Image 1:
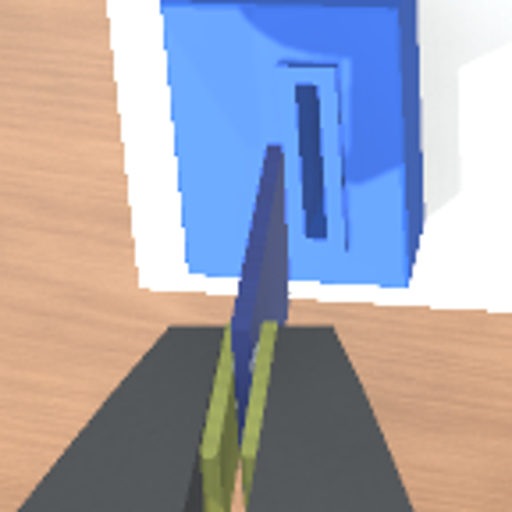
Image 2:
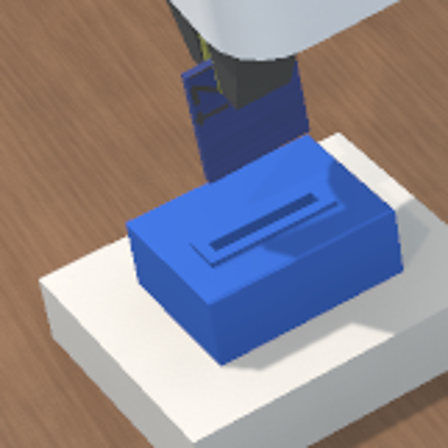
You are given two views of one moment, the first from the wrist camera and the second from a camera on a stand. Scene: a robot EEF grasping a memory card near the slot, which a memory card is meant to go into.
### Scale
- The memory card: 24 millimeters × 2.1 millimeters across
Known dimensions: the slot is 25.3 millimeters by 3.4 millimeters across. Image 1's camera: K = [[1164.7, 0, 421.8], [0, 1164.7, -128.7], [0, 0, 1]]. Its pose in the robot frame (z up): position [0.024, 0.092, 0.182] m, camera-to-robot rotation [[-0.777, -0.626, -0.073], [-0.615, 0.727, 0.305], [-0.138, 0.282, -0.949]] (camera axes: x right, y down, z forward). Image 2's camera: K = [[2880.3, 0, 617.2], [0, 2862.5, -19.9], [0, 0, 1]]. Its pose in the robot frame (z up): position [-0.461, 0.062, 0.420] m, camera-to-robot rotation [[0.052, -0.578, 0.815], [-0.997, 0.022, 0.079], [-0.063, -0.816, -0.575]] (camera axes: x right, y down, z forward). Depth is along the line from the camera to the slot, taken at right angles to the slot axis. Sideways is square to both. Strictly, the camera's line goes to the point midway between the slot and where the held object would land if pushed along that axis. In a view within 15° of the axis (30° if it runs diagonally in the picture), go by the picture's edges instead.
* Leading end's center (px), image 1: (279, 221)
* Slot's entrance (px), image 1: (311, 163)
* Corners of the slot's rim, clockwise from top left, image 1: (294, 83), (318, 84), (327, 239), (305, 238)
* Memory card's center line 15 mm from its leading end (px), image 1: (265, 302)
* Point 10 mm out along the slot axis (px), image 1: (294, 201)
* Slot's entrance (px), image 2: (264, 221)
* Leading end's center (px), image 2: (258, 155)
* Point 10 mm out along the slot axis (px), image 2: (257, 184)
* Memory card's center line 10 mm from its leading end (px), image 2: (251, 123)
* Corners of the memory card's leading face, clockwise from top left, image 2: (205, 179), (305, 125), (310, 131), (210, 185)
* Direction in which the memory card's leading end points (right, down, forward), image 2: [0.05, 0.71, 0.70]
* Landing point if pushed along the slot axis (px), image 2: (269, 218)
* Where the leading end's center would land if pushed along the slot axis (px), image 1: (308, 154)
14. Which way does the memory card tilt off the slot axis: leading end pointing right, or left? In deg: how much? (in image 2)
Right, 1°
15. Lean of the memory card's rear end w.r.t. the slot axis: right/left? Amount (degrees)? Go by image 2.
Left, 1°
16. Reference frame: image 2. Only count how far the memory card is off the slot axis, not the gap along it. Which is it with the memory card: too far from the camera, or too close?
Too far from the camera, 0.9 mm.
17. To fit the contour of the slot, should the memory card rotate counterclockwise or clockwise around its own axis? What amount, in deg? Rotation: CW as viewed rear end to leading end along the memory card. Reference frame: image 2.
Counterclockwise, 2°
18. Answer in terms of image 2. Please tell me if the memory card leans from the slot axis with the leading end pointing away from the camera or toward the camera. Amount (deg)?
Away, 10°
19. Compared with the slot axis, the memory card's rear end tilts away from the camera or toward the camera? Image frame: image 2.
Toward
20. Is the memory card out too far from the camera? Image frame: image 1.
No
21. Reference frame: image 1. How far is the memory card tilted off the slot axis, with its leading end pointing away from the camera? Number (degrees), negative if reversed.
-2
